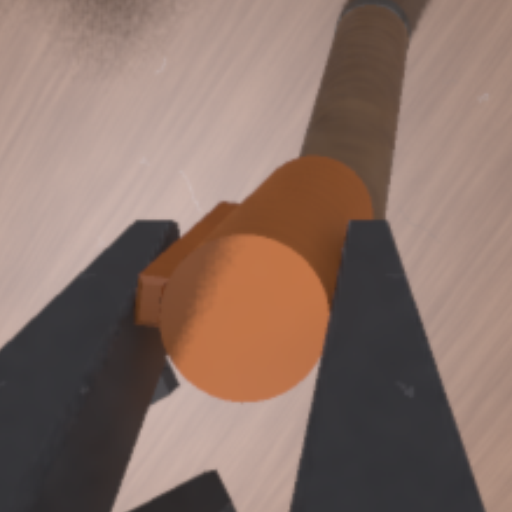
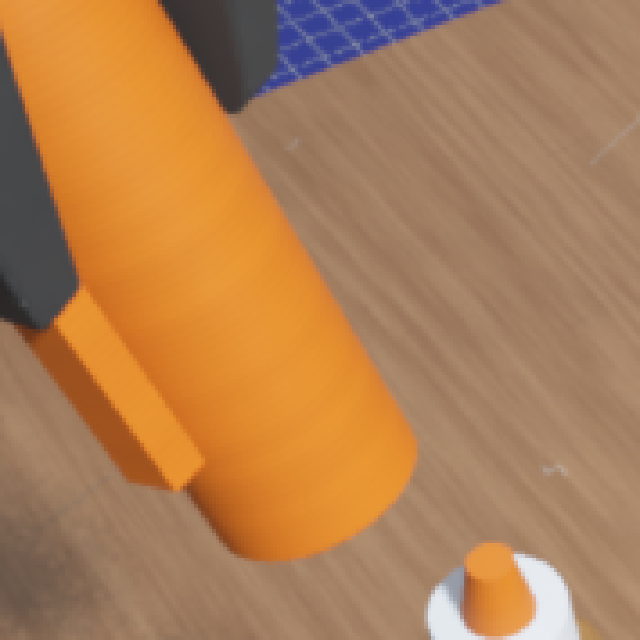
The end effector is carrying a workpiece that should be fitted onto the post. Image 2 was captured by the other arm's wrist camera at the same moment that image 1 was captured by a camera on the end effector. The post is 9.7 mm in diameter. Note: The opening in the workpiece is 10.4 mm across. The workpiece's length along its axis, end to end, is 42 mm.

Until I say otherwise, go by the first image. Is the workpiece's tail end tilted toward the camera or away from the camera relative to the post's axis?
Toward
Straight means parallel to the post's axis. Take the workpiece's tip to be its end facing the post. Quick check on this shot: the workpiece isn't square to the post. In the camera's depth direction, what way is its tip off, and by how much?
Away from the camera, 18.0°
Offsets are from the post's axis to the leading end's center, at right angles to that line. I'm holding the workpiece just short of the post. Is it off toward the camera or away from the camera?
It's off toward the camera.
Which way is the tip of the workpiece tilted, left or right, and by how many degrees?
Right, 4.2 degrees
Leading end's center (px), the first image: (314, 213)
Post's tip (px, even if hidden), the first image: (318, 291)
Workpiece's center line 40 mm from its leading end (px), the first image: (249, 311)
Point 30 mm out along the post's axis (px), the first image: (280, 470)
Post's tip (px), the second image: (490, 561)
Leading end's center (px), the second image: (318, 486)
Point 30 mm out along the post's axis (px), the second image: (423, 201)
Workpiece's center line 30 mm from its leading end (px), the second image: (61, 90)
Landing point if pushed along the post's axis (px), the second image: (324, 508)
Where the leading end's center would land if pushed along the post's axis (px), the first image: (316, 204)
